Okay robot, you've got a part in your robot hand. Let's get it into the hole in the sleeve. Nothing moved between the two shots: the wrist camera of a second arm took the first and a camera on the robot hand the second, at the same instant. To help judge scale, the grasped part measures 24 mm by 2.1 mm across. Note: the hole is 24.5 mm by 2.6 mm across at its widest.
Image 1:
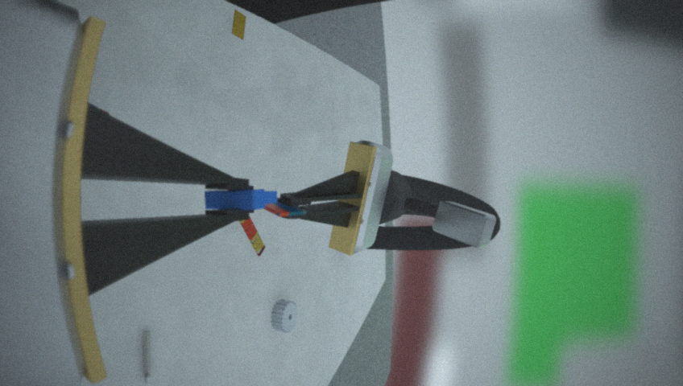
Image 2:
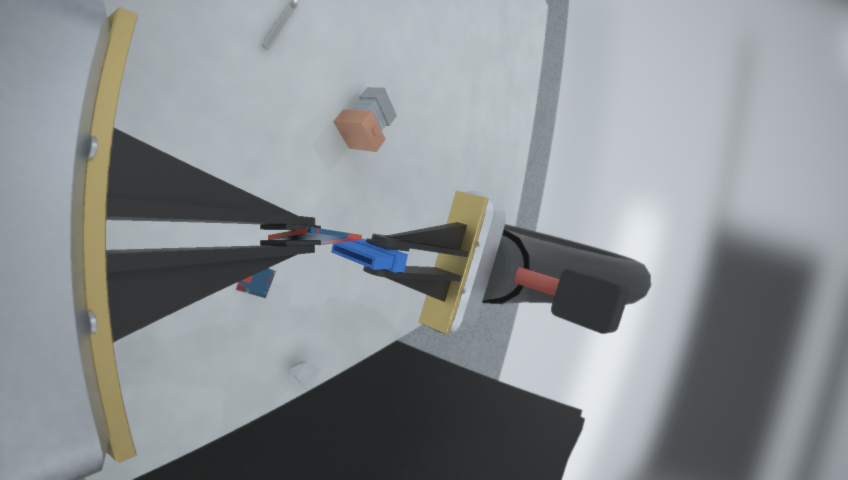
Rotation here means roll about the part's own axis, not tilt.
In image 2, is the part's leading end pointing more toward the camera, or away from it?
away
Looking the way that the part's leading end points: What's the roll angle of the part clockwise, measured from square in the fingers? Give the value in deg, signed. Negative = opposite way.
-7
